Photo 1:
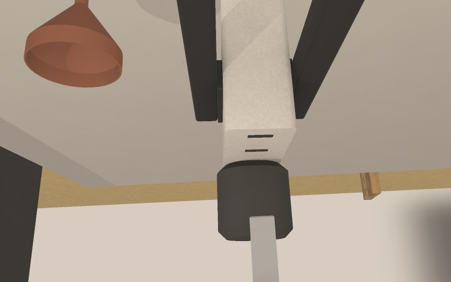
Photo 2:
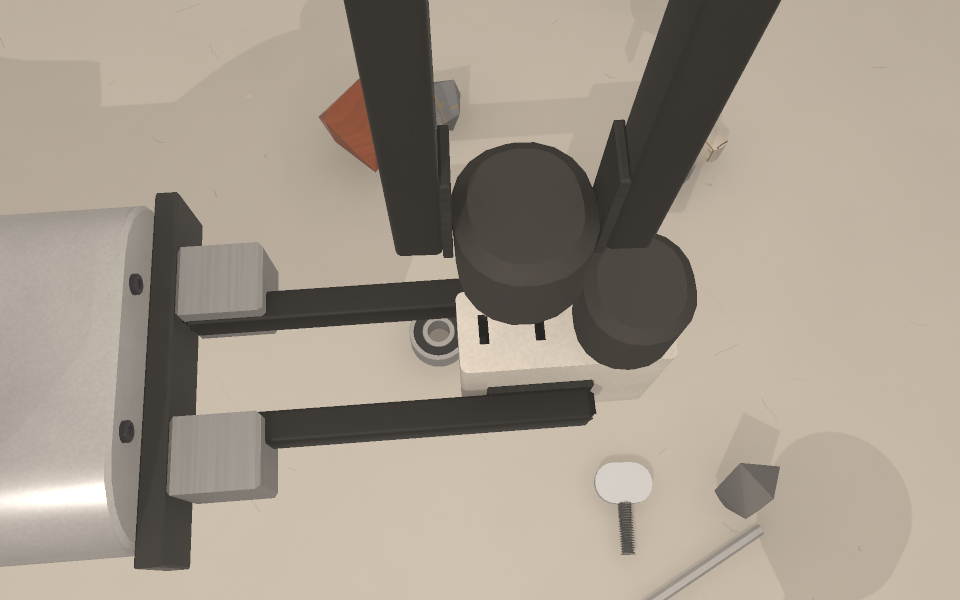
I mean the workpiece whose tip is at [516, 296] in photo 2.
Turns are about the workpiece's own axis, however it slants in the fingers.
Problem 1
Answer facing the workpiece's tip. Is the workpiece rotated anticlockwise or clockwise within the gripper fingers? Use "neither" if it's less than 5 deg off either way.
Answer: Clockwise
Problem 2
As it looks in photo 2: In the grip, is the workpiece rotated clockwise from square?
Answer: No
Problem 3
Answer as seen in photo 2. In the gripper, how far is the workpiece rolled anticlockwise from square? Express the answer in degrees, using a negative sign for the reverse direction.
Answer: +8
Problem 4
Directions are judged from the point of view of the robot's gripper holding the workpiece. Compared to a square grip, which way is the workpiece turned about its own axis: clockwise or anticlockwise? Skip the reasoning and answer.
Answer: Anticlockwise
